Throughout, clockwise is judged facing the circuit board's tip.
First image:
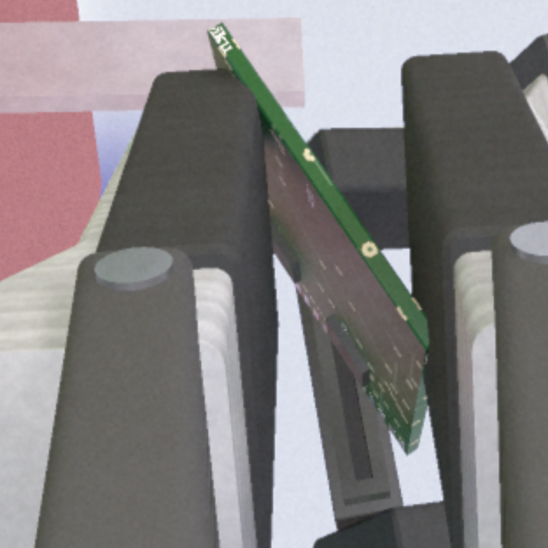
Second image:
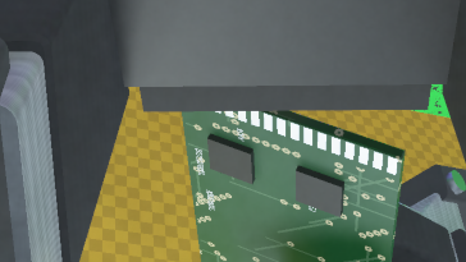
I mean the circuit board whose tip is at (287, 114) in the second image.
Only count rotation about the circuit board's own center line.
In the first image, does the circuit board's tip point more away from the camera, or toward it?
Away
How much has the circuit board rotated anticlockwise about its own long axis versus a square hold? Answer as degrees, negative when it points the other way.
-30
